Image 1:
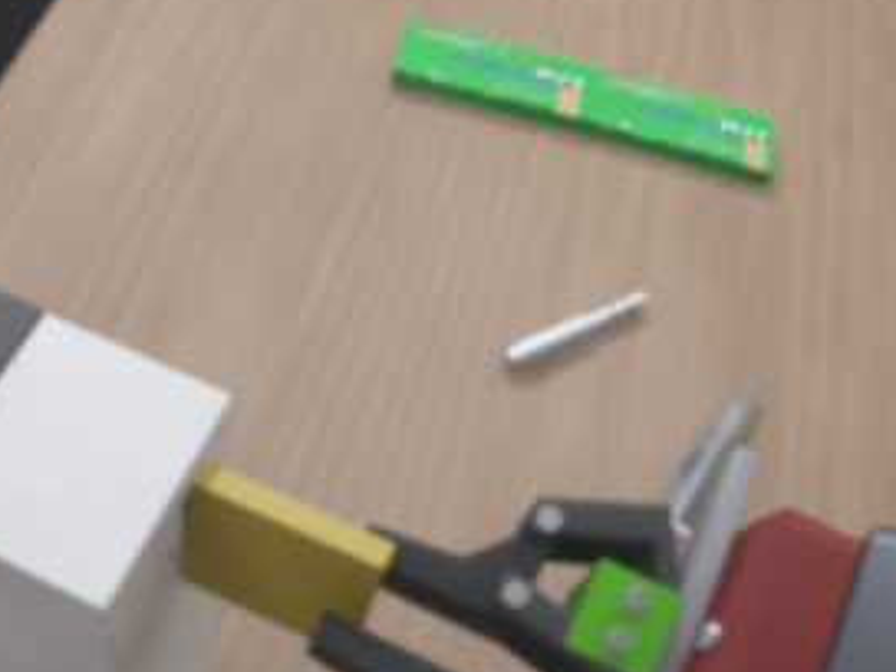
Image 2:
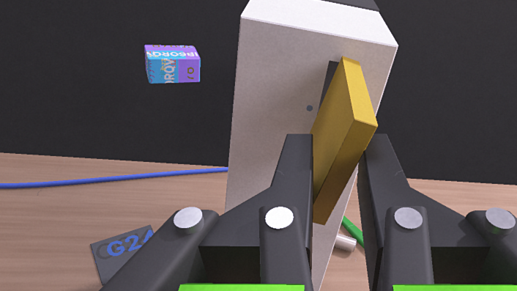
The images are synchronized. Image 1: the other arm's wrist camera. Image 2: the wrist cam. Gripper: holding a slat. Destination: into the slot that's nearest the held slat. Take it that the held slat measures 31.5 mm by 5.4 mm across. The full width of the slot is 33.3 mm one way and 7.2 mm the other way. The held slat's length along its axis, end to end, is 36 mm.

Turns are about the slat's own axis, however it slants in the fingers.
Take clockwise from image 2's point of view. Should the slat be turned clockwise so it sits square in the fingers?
No

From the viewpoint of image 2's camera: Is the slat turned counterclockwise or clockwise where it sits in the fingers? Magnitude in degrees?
Clockwise, 20°

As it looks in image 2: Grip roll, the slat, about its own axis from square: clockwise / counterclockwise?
Clockwise

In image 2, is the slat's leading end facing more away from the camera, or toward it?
Away
